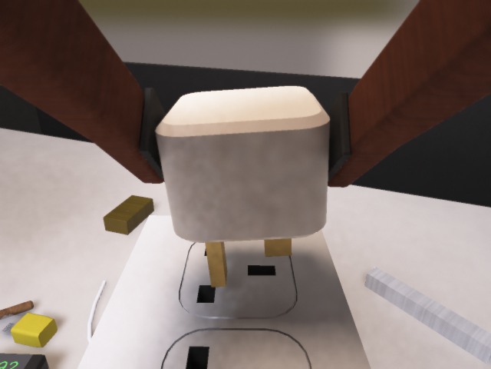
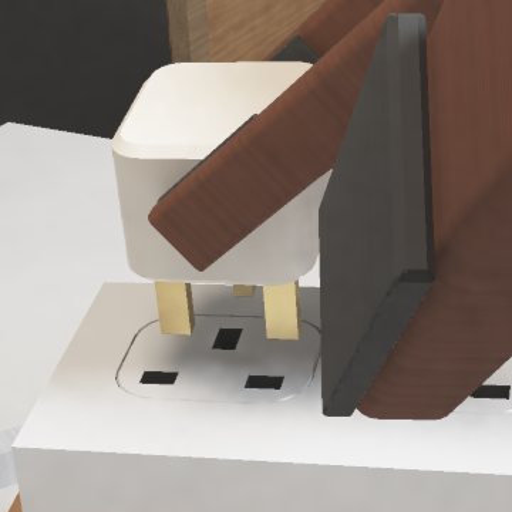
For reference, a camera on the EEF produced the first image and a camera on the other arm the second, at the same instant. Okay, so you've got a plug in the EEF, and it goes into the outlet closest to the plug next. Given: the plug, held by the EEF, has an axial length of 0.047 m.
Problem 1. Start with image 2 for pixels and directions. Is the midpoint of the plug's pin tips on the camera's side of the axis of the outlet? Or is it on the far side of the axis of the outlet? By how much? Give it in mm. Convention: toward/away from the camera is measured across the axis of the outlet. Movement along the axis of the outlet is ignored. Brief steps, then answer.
Image 2: tip at [240, 307], outlet at [220, 356]
Image 1: tip at [253, 254], outlet at [238, 270]
Let g be the gap along the axis, d the offset away from image 2's camera, and s the offset to the right in image 2
s ≈ 4.9 mm
In image 2 it looks 9.9 mm out along the axis: 0.87 g + 0.5 d = 9.9
In image 1 it looks 4.5 mm across the axis (right is positive): 0.98 d + 0.22 s = 4.5
Solving: g = 9.4 mm, d = 3.5 mm
So: Far side, 3.5 mm
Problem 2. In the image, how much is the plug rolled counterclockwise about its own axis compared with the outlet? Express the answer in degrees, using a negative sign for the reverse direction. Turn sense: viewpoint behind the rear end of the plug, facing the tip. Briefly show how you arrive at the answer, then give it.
Across its tip, its midline runs from [174, 304] to [307, 310]
Matched to the outlet, that would run from [173, 305] to [308, 309]
So it's rolled about 1° clockwise
So: -1
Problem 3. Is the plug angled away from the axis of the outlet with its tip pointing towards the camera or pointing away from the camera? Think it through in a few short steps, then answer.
If it were straight, the plug would be seen about 62° from end-on
It's seen about 57° from end-on
Its rear end leans 62 - 57 = 5° towards the camera, so its tip points away from the camera
So: Away
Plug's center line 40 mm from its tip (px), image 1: [244, 128]
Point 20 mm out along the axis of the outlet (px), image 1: [239, 217]
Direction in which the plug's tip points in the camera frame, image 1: [0.07, 0.90, 0.44]
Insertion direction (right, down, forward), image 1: [-0.01, 0.90, 0.44]
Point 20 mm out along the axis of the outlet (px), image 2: [213, 271]
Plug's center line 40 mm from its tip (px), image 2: [224, 132]
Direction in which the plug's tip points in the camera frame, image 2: [0.13, 0.80, 0.59]
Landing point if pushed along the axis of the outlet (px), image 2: [243, 346]
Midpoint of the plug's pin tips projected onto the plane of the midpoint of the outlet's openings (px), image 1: [252, 278]
